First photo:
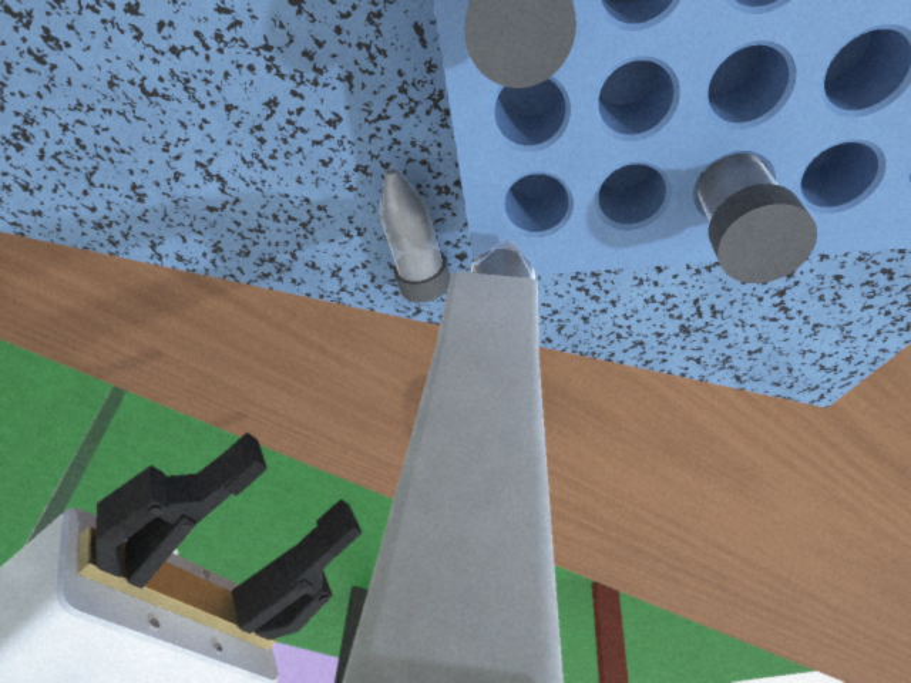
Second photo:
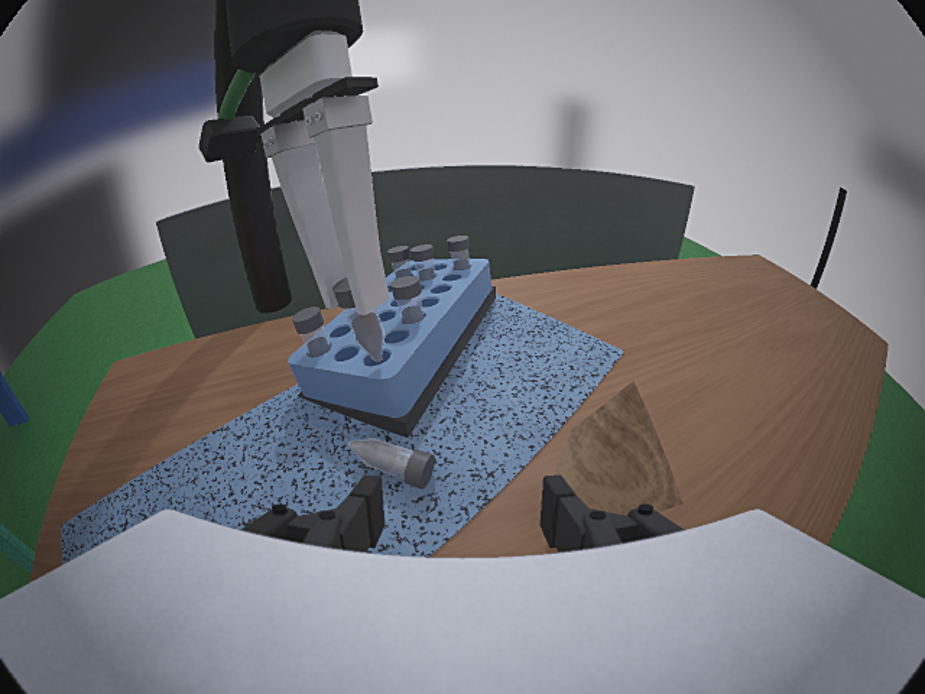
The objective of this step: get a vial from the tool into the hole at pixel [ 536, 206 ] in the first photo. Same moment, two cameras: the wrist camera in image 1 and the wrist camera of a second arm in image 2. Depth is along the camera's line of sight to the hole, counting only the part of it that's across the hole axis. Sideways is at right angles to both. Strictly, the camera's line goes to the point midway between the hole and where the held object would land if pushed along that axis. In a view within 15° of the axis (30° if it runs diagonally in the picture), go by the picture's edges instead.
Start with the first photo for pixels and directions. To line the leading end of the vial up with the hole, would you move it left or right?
Right
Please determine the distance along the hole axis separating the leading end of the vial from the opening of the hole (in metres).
0.0057
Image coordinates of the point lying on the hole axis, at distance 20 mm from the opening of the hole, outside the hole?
[537, 237]
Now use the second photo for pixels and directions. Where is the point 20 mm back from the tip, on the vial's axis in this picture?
[370, 337]
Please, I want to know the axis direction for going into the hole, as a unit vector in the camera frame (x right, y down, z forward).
[0.13, 0.83, 0.54]
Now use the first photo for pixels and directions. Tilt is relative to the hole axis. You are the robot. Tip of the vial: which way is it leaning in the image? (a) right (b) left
a
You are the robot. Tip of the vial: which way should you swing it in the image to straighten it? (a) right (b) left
b
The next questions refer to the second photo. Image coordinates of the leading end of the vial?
[378, 360]
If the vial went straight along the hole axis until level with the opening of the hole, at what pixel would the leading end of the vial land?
[380, 366]
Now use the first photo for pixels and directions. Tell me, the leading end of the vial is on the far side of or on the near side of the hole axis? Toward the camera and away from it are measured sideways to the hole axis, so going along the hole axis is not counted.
Far side
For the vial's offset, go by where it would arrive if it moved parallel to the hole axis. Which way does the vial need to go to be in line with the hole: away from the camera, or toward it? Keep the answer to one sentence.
It needs to go toward the camera.
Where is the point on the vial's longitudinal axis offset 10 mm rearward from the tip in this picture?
[504, 262]
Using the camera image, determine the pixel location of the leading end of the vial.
[507, 245]
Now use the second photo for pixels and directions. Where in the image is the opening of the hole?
[376, 356]
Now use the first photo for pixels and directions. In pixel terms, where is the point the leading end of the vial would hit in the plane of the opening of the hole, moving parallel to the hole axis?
[507, 237]
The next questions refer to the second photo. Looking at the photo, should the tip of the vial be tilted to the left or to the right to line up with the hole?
To the left.
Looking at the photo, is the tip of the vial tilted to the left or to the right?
To the right.
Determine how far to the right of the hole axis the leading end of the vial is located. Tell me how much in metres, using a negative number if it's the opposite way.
0.0010
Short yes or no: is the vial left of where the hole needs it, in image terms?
No
